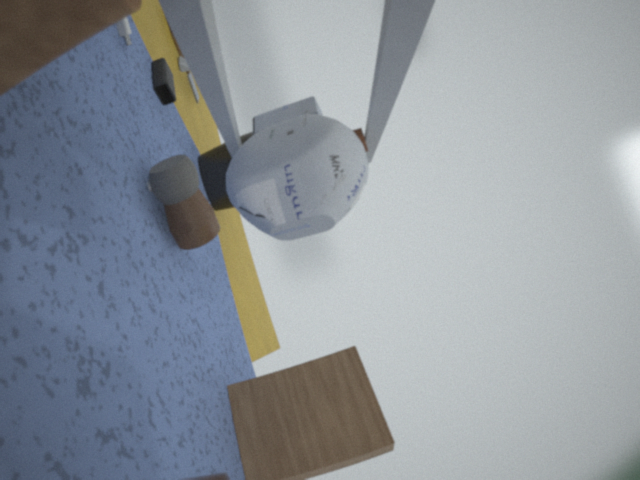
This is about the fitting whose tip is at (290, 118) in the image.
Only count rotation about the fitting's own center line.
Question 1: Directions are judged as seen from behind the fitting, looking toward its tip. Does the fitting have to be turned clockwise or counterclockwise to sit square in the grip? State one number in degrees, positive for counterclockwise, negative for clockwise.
-19.0
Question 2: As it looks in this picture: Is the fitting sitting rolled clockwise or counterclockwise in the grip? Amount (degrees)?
counterclockwise, 19.0°
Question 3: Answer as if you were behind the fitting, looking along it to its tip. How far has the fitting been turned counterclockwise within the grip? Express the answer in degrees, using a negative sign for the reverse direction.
19.0
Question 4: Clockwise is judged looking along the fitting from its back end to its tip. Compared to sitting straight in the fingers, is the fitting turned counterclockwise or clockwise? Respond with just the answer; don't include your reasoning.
counterclockwise
